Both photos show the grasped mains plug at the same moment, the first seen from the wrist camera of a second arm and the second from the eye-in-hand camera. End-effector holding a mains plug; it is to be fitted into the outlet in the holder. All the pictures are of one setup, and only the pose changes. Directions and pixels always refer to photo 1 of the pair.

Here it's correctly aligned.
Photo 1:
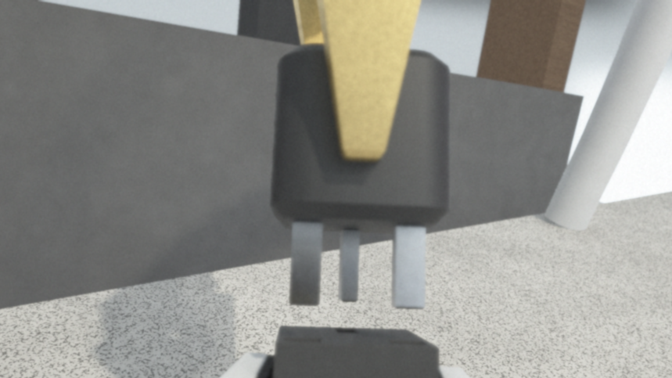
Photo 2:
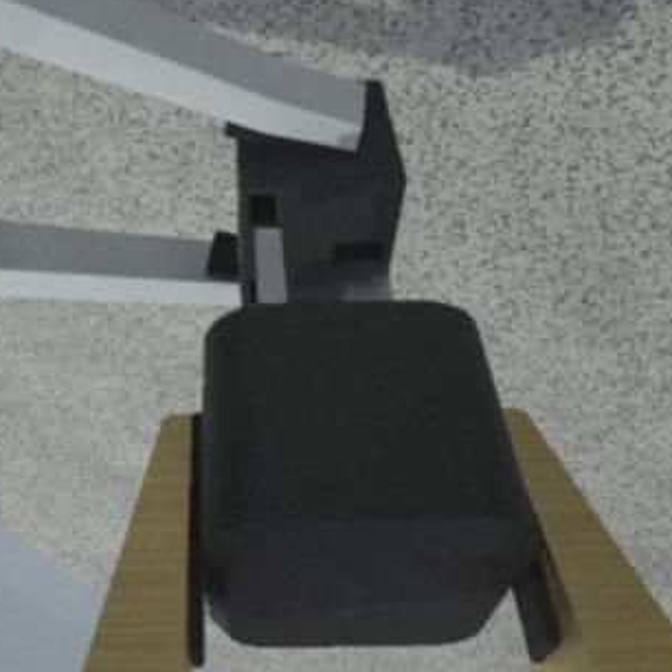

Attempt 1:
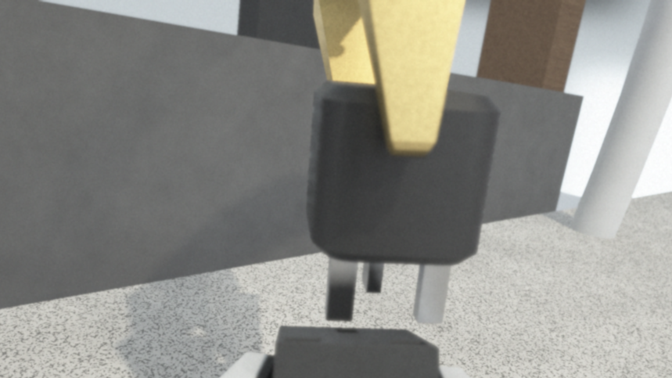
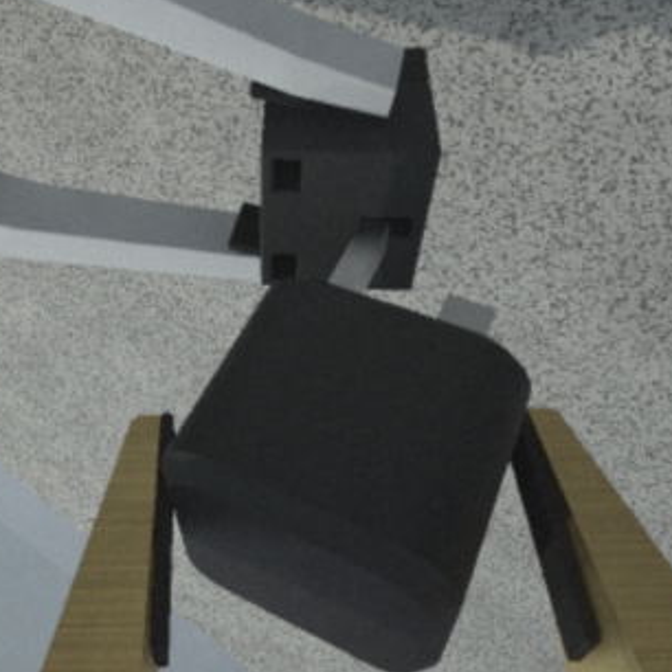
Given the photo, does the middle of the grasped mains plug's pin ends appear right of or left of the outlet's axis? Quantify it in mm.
right, 6 mm

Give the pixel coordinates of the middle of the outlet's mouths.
(350, 334)

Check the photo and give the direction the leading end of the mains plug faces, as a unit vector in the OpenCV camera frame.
[-0.08, 0.96, 0.26]

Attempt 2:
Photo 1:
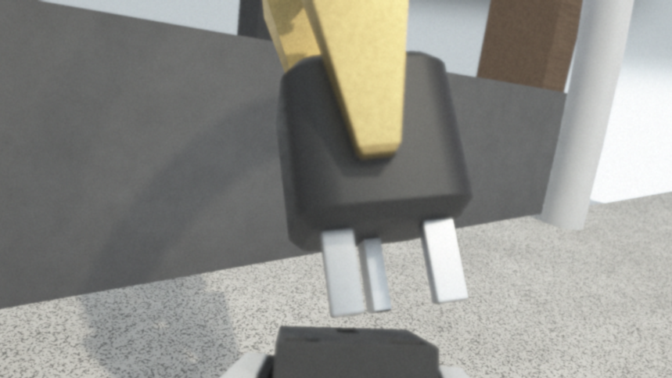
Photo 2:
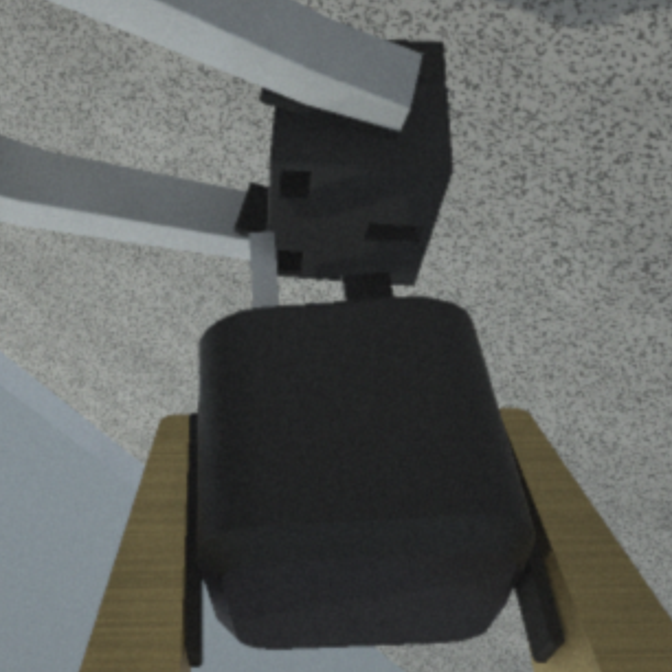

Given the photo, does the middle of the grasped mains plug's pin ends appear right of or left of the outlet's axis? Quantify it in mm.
right, 8 mm

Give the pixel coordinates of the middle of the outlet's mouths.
(350, 334)

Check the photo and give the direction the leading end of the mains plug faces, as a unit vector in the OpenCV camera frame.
[0.13, 0.96, -0.25]
